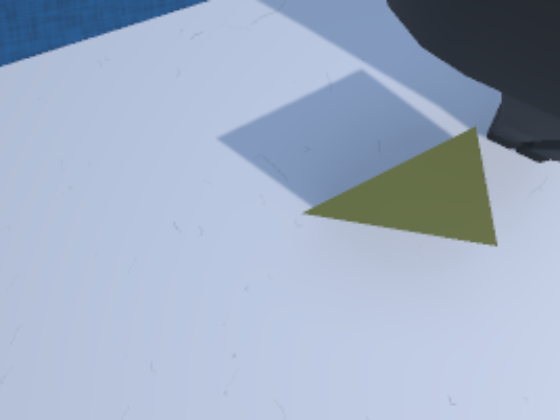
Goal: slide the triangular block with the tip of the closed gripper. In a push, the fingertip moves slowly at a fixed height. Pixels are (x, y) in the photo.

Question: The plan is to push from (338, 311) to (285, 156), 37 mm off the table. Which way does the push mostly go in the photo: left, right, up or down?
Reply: up

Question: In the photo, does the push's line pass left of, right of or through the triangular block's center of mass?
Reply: Left of it

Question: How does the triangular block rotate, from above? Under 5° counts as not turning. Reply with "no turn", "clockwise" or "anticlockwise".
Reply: clockwise
